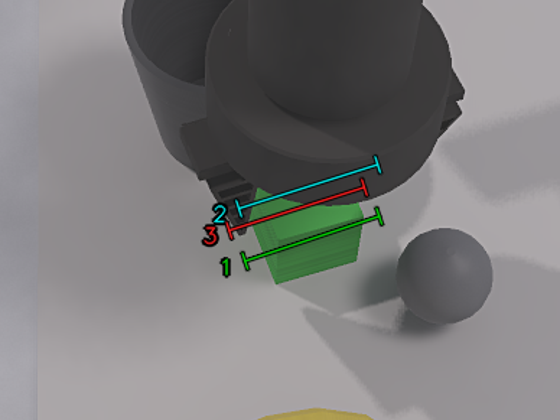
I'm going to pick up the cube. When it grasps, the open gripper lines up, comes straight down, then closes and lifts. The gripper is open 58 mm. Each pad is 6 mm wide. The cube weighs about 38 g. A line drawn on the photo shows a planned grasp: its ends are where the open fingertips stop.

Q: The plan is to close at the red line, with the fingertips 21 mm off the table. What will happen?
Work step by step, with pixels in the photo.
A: Open fingertips: (229, 230) and (364, 187)
Way in: clear.
The fingers overlap it by 14 mm from their tips.
Width at the pads: 34 mm
Once gripped, the pads press on it head-on.
Weight: about 38 g
Center of mass: (303, 215), 2 mm horizontally from the middle of where it's gripped
The pads can hold that.
Answer: It's held firmly, and lifts cleanly.
